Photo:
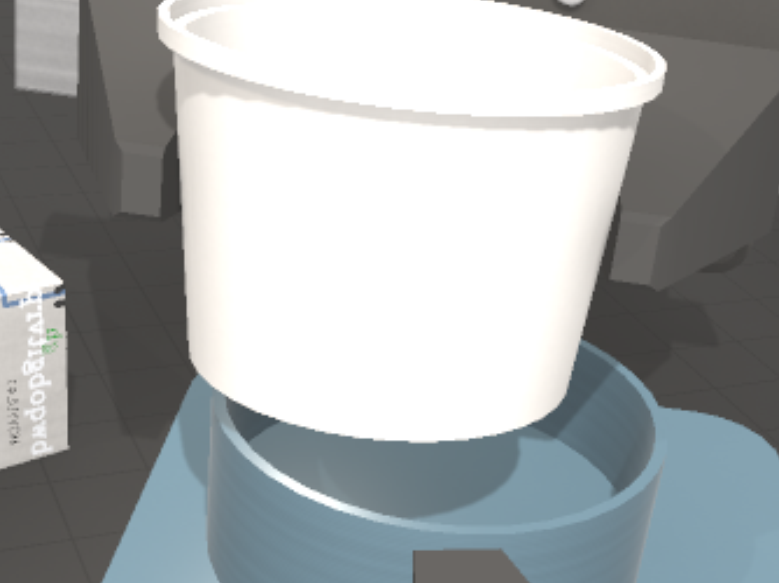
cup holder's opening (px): [441, 401]
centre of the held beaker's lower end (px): [379, 357]
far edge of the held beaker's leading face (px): [391, 293]
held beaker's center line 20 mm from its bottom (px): [398, 184]
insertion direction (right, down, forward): [-0.11, 0.84, 0.53]
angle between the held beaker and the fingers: 91.4 degrees
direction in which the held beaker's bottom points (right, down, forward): [-0.11, 0.89, 0.44]
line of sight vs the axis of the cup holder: 60.1 degrees
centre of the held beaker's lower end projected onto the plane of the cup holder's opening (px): [375, 396]
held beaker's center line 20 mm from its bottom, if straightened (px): [397, 191]
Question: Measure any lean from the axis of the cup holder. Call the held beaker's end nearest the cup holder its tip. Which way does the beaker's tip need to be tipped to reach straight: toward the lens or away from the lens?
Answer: Away from the lens, by 6.0°.
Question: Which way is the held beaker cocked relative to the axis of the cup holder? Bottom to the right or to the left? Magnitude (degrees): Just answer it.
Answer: right, 0.3 degrees
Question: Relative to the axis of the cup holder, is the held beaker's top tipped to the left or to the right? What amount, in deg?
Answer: left, 0.3 degrees
